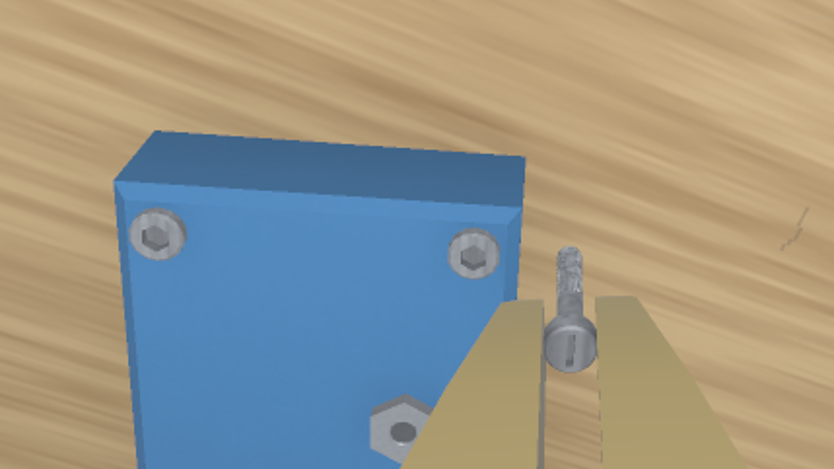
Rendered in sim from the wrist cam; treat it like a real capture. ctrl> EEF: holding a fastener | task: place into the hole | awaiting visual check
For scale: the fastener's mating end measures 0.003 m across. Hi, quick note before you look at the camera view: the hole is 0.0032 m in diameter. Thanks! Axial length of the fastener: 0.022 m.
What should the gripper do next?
Move the fastener 18.0 mm left and 28.8 mm away from the camera. Then guide it straight in.
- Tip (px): (569, 256)
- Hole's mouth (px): (403, 434)
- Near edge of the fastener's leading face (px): (571, 245)
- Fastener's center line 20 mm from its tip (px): (570, 341)
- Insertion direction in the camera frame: [-0.07, -0.42, 0.90]
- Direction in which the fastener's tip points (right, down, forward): [-0.07, -0.42, 0.90]
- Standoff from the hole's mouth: 1.5 mm
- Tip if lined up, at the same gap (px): (401, 440)
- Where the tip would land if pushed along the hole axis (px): (569, 250)
